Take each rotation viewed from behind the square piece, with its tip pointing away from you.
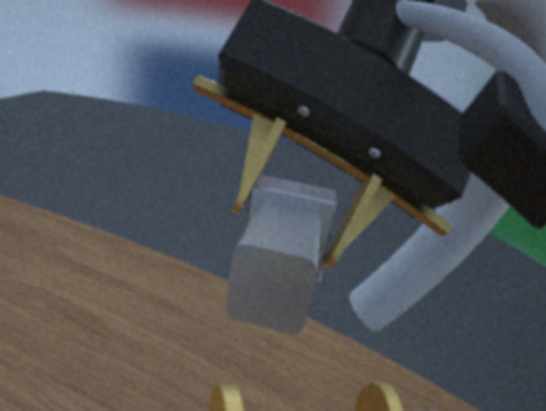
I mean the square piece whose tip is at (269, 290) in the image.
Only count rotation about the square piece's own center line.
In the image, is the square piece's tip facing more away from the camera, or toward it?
toward
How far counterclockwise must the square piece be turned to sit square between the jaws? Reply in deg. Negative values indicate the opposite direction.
+19
